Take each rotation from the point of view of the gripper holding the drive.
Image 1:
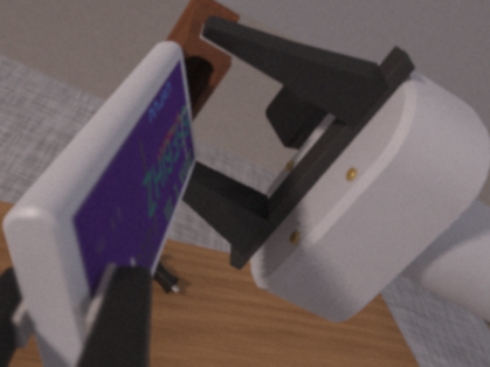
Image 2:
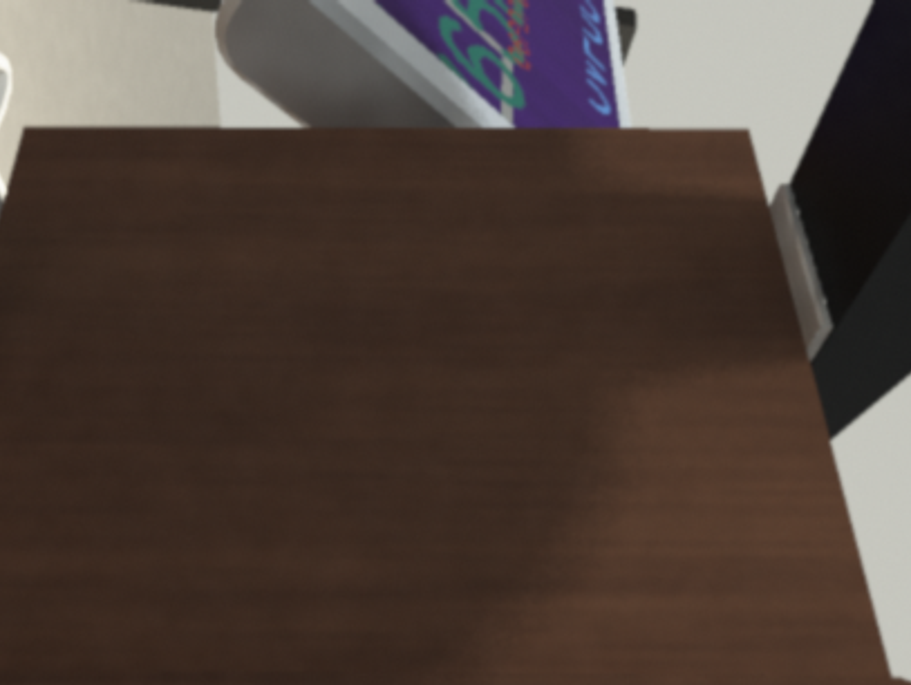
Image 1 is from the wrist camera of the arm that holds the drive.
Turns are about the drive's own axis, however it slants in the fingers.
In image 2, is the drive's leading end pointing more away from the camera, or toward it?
toward
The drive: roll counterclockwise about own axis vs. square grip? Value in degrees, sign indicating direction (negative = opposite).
6
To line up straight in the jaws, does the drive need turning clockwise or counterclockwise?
clockwise
